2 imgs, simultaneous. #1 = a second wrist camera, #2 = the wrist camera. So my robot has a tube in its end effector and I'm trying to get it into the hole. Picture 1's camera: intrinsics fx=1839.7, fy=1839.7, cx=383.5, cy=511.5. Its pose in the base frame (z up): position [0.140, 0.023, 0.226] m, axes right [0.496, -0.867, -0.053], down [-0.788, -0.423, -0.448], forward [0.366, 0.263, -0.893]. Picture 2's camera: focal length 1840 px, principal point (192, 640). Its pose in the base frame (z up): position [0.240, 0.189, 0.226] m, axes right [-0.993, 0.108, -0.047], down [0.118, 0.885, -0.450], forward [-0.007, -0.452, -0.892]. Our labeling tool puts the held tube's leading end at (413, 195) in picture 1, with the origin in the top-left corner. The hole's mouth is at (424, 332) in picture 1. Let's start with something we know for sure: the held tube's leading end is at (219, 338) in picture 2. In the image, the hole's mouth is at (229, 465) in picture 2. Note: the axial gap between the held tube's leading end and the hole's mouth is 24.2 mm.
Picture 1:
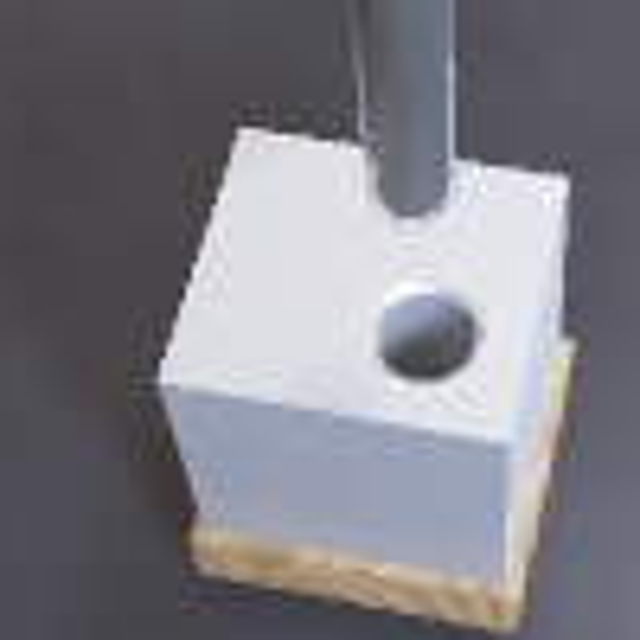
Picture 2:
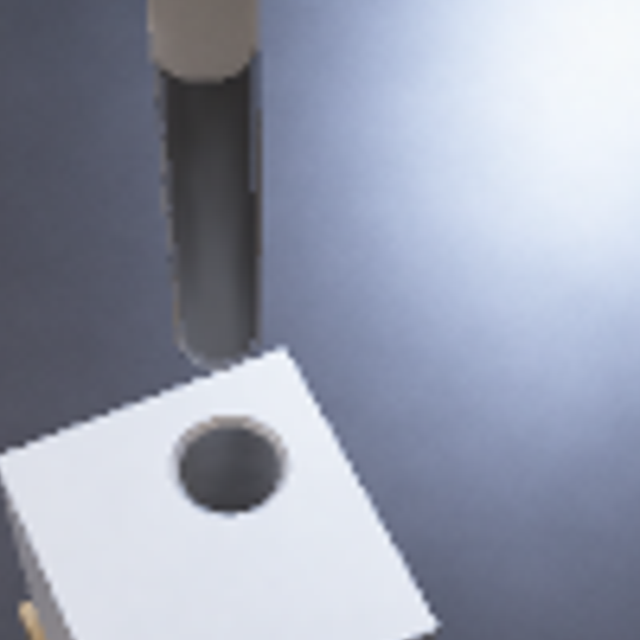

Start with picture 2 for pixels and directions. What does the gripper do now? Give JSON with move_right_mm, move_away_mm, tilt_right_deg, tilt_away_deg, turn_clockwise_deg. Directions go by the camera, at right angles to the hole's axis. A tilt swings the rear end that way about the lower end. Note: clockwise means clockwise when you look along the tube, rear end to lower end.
{"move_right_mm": 0.3, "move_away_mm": 0.6, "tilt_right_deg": 0, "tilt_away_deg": 0, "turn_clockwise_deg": 0}
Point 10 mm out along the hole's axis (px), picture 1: (421, 281)
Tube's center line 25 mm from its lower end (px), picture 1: (401, 21)
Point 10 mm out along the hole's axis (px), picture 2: (227, 414)
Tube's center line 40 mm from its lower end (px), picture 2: (204, 34)
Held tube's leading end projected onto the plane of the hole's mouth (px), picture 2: (226, 469)
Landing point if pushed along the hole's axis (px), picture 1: (421, 327)
